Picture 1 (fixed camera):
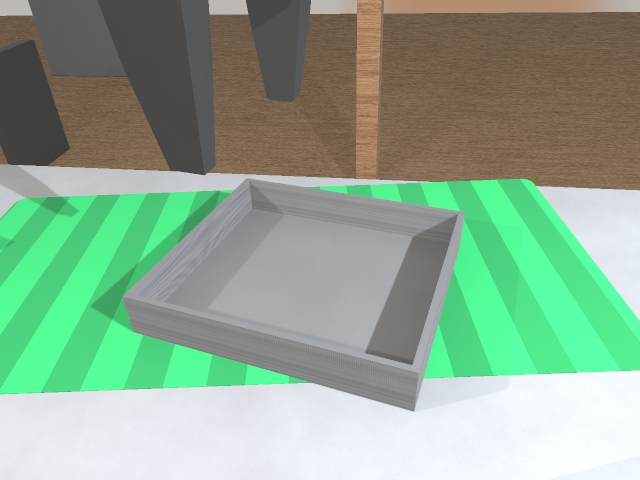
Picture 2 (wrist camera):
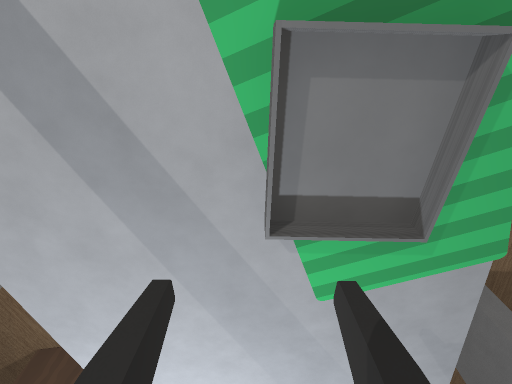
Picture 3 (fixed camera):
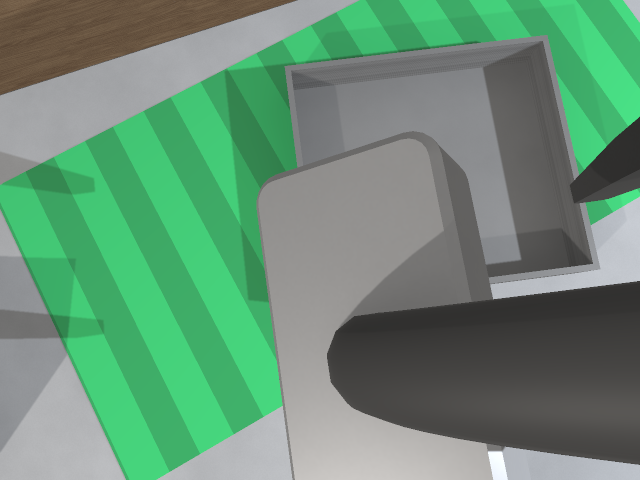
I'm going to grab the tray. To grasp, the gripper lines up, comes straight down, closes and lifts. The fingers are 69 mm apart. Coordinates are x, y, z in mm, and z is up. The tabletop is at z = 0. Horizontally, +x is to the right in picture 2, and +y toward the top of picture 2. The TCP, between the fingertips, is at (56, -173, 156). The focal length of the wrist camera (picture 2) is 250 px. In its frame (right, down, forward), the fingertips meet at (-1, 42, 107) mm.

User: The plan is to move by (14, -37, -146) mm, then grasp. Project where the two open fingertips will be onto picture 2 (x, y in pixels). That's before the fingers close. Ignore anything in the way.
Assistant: (235, 195) and (303, 195)

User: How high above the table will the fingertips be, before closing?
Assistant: 10 mm

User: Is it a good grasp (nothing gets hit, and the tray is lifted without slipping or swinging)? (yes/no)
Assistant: yes

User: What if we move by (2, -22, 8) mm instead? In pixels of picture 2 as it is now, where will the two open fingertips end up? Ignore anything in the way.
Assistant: (181, 338) and (338, 339)

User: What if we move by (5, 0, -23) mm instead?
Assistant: (196, 251) and (332, 253)

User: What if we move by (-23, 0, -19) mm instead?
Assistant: (138, 256) and (278, 257)
